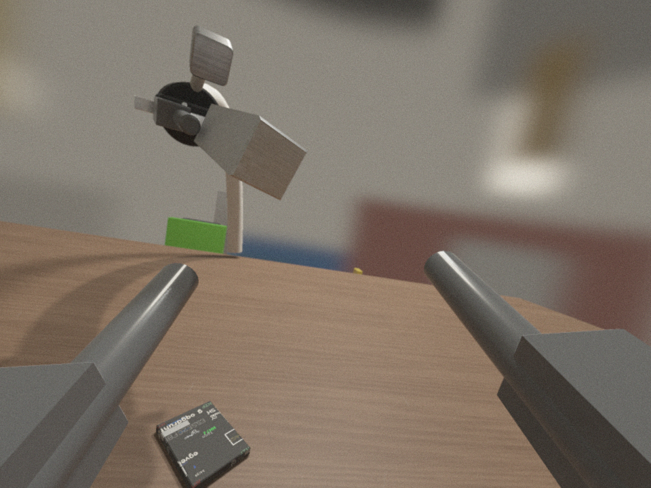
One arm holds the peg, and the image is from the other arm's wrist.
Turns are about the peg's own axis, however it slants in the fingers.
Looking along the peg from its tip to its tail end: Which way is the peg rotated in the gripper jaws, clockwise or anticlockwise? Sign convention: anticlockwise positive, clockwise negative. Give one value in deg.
-16.6
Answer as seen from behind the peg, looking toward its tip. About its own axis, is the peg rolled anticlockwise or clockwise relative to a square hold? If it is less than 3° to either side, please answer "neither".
anticlockwise
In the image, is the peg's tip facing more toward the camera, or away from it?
toward
